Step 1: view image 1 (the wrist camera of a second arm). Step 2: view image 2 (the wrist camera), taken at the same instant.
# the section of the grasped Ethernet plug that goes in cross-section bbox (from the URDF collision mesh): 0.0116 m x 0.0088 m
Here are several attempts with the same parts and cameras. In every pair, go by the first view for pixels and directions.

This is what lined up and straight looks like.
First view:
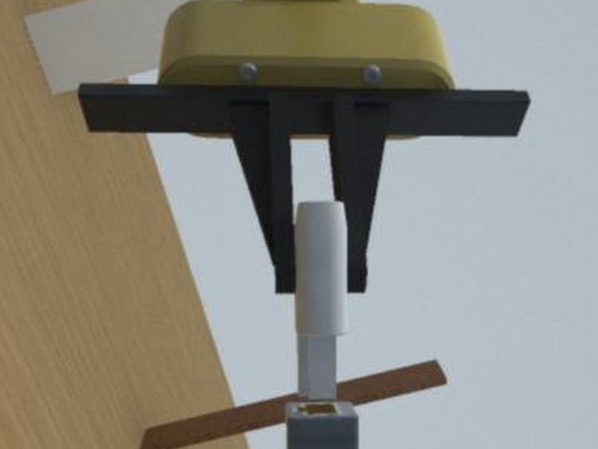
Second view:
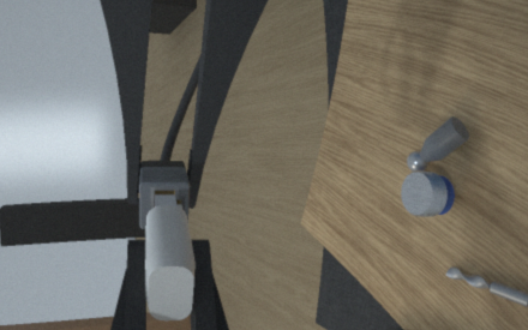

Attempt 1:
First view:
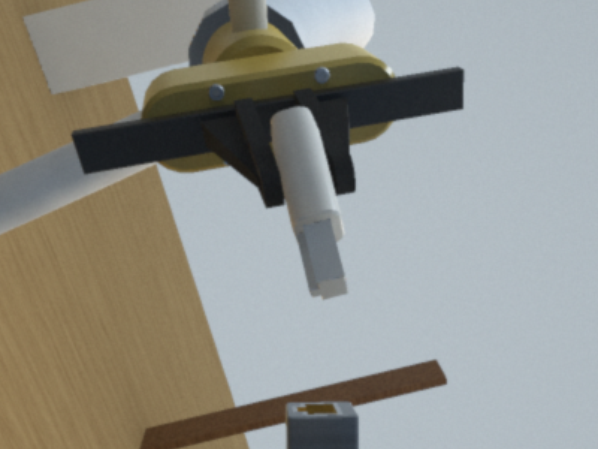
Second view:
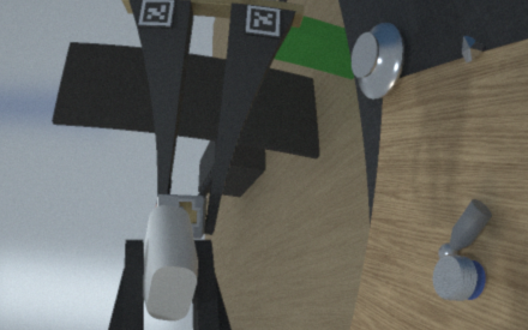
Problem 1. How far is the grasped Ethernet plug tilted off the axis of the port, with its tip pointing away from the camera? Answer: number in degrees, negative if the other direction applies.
-23

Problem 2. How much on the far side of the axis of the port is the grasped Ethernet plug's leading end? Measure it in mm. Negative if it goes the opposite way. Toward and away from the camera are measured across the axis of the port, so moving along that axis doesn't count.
-2

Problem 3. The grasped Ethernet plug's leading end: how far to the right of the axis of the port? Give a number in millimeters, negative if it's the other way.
+3
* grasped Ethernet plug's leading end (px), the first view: [333, 288]
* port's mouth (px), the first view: [320, 408]
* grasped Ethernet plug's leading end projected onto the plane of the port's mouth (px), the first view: [334, 410]
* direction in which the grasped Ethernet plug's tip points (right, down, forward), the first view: [0.22, 0.93, -0.30]

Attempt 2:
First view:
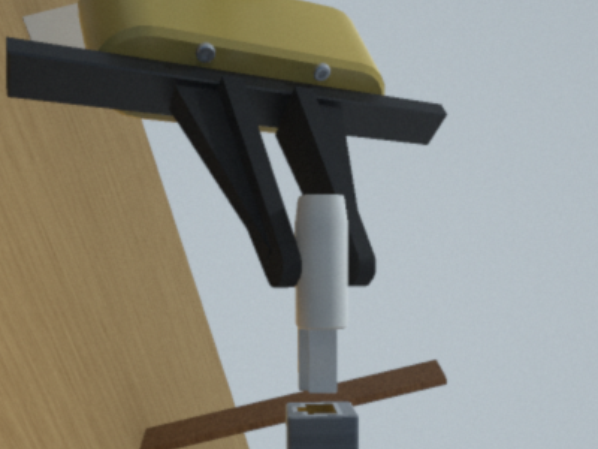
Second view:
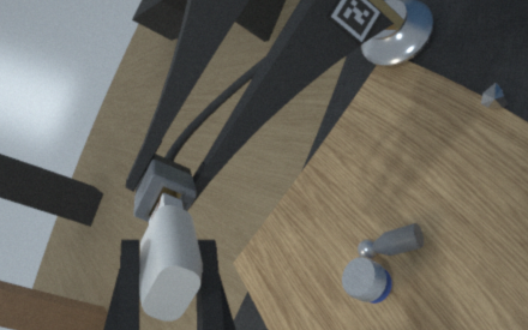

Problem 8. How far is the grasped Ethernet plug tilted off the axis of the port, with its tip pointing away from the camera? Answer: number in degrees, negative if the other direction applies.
0

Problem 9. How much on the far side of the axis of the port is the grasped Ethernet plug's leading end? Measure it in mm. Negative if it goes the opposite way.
0

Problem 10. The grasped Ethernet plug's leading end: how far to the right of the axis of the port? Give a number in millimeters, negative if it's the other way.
0
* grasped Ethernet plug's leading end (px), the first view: [321, 388]
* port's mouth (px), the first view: [320, 408]
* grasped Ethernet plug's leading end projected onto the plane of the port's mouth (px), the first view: [321, 408]
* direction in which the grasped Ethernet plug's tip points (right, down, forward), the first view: [0.01, 0.99, 0.10]

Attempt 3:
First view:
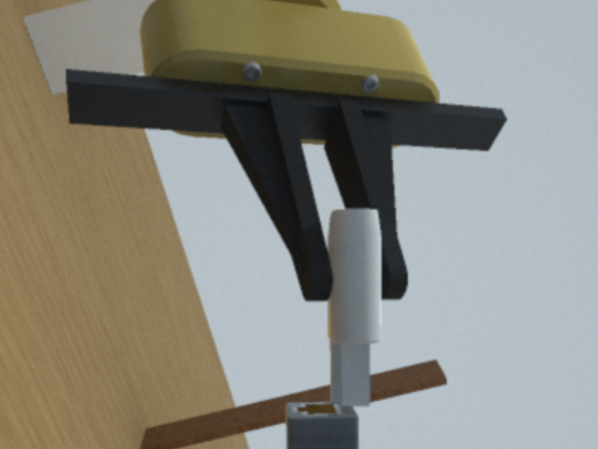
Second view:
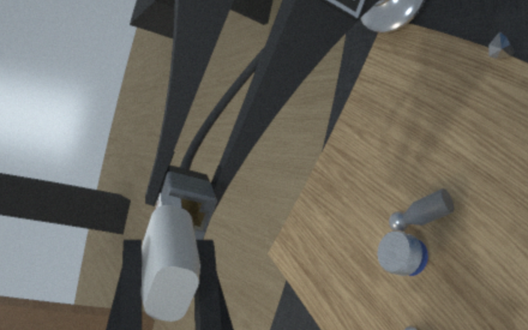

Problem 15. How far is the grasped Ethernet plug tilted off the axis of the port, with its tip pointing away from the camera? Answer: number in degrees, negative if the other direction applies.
0

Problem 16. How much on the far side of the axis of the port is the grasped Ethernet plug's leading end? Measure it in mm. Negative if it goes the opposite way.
0

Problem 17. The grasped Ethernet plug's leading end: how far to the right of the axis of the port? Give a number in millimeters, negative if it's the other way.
+8
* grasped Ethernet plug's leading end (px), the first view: [353, 402]
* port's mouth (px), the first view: [320, 408]
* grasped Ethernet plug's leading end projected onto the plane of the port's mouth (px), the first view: [353, 408]
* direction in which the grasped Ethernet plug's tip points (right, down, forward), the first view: [0.01, 1.00, 0.09]

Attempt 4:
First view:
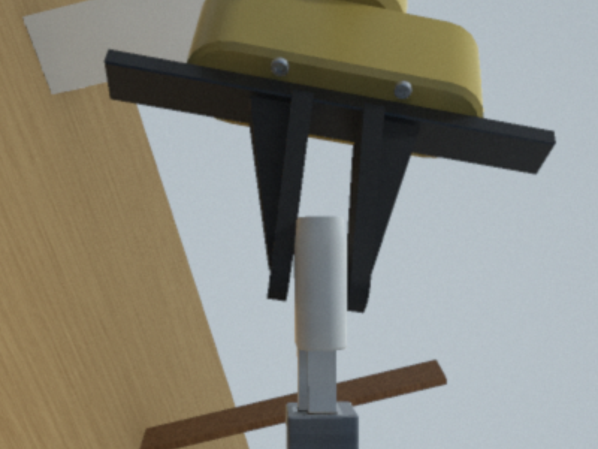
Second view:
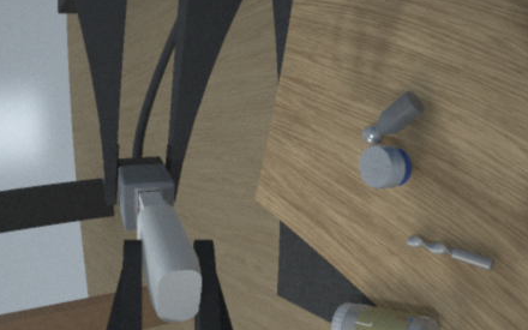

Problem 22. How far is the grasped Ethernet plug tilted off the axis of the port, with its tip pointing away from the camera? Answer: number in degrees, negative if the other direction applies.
0

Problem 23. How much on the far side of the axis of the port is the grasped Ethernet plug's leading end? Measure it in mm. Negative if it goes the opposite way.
0

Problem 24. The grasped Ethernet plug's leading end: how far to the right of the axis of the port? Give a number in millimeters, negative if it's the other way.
0
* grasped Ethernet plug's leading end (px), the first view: [320, 408]
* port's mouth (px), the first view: [320, 408]
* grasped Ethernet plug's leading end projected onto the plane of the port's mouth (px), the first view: [320, 408]
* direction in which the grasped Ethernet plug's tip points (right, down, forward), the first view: [0.01, 1.00, 0.10]

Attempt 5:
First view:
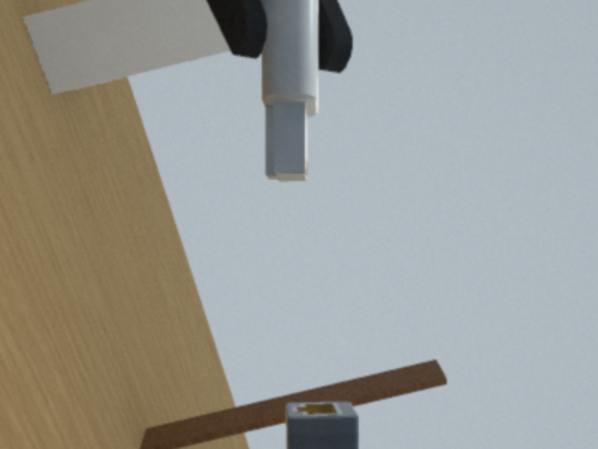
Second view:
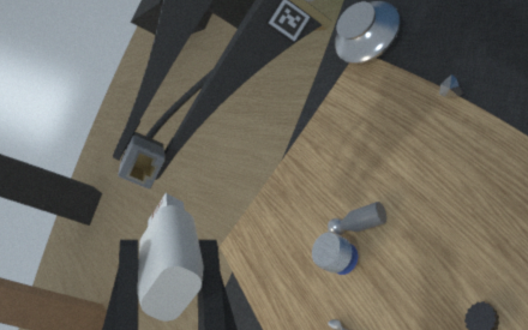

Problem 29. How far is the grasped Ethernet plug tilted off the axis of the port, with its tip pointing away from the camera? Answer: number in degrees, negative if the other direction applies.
0

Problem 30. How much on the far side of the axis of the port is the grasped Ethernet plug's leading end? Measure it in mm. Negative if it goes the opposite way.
-7

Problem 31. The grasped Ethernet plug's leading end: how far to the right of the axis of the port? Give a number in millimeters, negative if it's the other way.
-6
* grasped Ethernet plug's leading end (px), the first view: [291, 177]
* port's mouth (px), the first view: [320, 408]
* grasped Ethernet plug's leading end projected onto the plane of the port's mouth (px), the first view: [293, 415]
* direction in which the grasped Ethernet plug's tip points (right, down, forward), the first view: [0.00, 1.00, 0.09]
